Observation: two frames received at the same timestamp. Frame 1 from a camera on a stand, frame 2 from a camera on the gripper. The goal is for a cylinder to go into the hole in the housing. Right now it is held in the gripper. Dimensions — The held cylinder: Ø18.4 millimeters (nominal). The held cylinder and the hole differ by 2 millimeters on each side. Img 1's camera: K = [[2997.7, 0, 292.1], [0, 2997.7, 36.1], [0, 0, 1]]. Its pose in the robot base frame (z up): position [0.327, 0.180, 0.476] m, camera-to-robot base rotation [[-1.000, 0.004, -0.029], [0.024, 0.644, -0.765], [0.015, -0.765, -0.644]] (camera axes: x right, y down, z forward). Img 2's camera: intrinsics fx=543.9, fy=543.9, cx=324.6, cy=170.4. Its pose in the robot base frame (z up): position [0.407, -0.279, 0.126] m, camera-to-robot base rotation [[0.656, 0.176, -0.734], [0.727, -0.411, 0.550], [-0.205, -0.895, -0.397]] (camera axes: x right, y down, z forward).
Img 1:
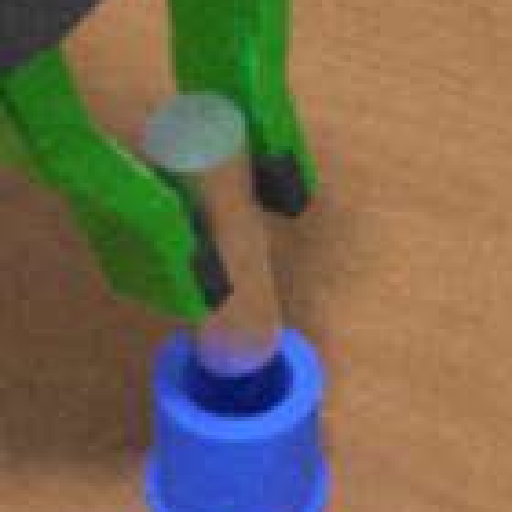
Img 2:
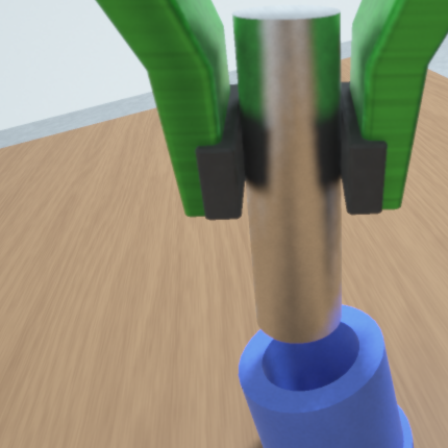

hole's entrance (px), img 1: [237, 377]
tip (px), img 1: [235, 336]
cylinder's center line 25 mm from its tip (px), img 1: [219, 259]
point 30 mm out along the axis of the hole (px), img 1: [237, 268]
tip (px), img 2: [299, 314]
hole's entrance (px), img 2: [310, 351]
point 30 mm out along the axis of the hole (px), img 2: [278, 239]
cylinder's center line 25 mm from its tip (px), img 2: [295, 211]
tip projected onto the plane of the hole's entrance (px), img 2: [310, 353]
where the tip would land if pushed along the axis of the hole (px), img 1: [235, 375]
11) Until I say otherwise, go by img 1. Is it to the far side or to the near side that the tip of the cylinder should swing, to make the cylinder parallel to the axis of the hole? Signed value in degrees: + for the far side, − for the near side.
-9
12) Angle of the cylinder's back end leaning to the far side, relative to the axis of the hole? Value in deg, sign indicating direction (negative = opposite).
-9
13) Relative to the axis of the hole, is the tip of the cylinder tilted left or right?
right
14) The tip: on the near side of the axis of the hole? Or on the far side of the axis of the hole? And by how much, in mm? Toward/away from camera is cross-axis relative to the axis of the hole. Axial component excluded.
0 mm
